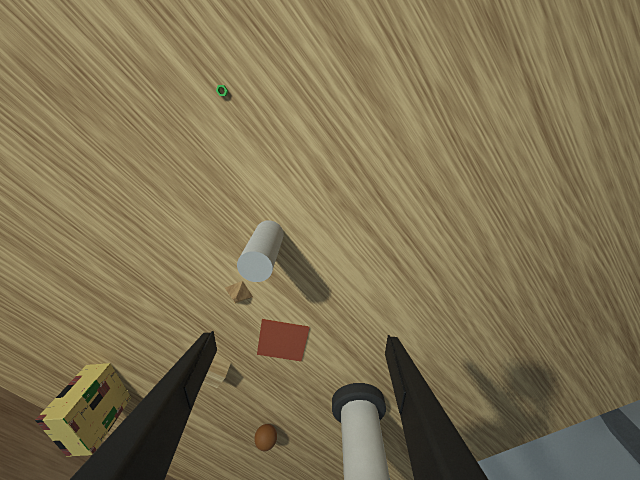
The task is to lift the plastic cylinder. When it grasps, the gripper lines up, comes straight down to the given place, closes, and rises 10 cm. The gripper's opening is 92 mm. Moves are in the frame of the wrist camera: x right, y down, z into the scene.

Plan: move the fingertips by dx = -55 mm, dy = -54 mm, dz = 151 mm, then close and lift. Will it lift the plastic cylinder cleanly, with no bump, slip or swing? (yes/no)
yes

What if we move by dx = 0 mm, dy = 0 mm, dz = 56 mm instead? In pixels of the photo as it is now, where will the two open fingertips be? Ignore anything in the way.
[243, 313] and [368, 316]

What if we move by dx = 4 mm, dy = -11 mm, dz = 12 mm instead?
[229, 313] and [387, 317]

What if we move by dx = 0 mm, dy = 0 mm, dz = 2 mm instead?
[217, 339] and [385, 343]

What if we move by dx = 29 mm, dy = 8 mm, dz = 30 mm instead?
[277, 335] and [419, 338]

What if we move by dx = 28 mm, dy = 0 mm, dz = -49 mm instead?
[242, 389] and [496, 395]

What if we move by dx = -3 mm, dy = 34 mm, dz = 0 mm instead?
[209, 402] and [380, 406]

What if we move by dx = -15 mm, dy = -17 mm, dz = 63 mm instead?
[226, 288] and [346, 290]

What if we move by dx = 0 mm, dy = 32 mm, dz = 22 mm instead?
[228, 379] and [377, 382]
